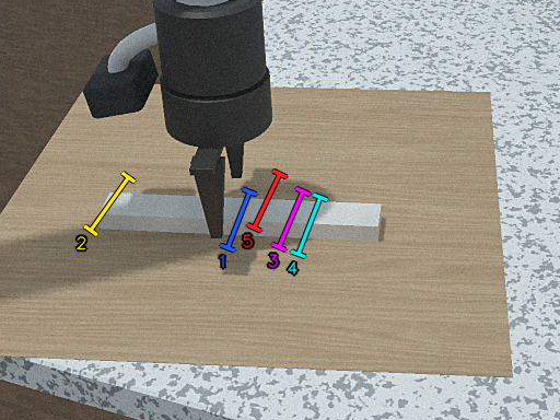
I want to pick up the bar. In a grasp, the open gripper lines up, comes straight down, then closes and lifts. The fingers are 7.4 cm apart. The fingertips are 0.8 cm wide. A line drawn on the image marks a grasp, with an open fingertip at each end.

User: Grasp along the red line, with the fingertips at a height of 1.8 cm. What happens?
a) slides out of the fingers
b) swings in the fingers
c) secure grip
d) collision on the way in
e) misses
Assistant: e
